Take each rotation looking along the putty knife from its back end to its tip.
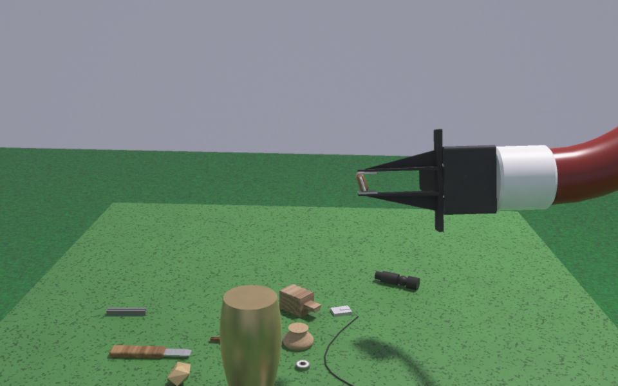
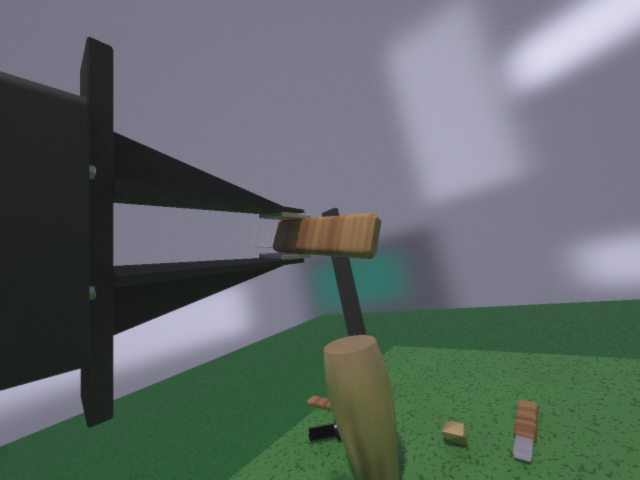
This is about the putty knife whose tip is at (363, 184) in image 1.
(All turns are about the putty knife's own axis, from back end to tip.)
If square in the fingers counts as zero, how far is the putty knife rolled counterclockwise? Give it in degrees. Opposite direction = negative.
-16
